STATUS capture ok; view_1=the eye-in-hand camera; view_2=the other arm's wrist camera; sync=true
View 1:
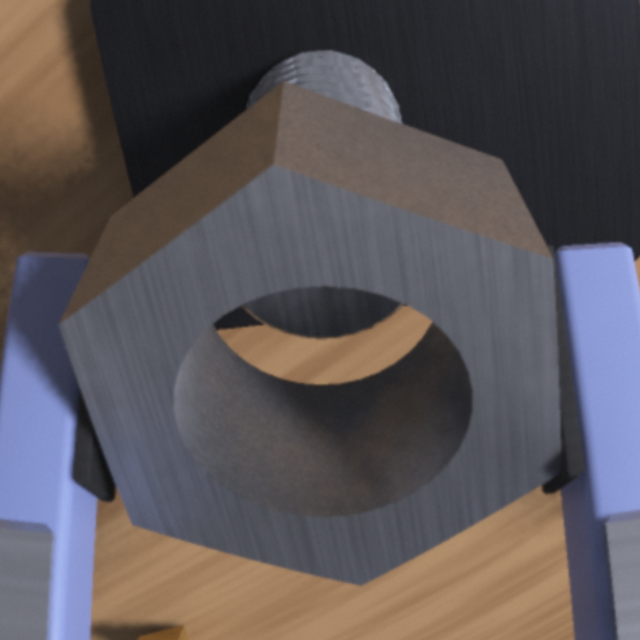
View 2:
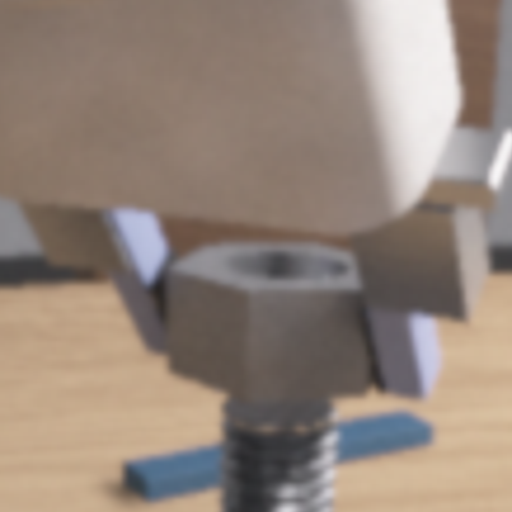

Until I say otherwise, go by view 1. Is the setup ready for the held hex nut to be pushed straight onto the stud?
Yes. It's lined up and straight, so push it straight on.
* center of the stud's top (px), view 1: [321, 254]
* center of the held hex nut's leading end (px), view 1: [321, 288]
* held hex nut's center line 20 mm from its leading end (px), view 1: [323, 410]
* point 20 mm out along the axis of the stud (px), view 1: [321, 359]
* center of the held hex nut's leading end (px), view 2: [280, 369]
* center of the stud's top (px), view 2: [279, 404]
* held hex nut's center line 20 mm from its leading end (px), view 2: [285, 267]
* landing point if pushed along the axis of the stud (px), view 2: [279, 404]
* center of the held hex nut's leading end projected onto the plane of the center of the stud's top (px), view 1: [321, 254]
